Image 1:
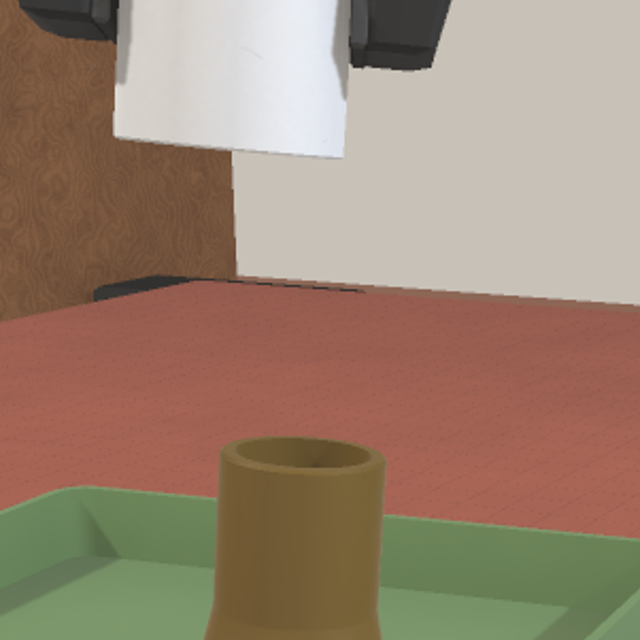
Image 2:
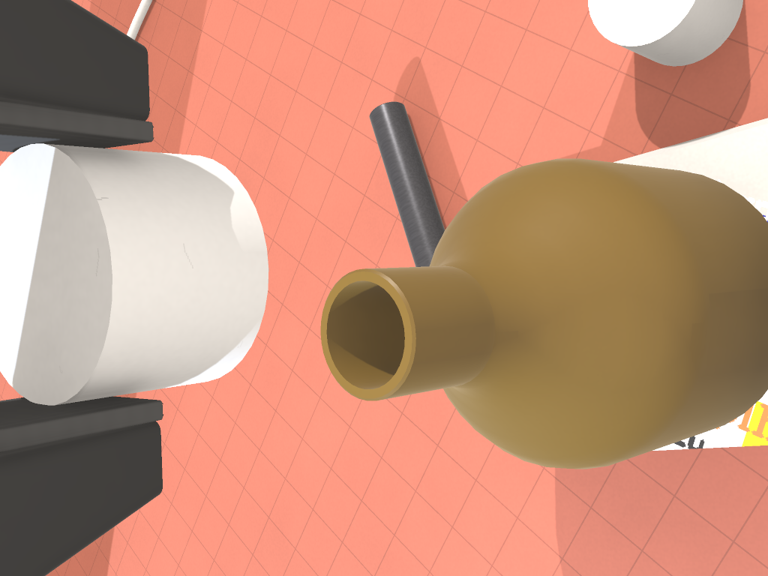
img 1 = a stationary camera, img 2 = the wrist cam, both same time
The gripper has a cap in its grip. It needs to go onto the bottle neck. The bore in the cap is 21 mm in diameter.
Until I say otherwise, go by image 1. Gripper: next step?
Tilt the cap's tail end 2.7 degrees closer to the camera, pivoting on its leading end. Shift the cap 10 mm right and 7 mm closer to the camera. Then guide it straight on.
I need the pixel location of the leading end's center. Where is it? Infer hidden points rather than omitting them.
[229, 148]
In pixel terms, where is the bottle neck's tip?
[303, 452]
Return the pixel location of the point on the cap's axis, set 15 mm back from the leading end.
[236, 16]
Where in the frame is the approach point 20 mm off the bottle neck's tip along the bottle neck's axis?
[312, 283]
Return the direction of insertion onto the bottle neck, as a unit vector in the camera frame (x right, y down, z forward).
[-0.10, 0.97, 0.23]
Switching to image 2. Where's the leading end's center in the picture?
[193, 269]
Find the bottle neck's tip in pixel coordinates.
[364, 335]
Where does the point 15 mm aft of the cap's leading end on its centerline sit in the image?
[75, 273]
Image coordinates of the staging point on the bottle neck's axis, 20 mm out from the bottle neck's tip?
[257, 346]
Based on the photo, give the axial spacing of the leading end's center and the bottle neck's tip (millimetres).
34 mm
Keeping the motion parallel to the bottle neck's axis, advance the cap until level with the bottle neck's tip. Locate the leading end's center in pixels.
[394, 263]
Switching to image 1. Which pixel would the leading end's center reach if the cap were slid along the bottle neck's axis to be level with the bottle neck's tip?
[218, 436]
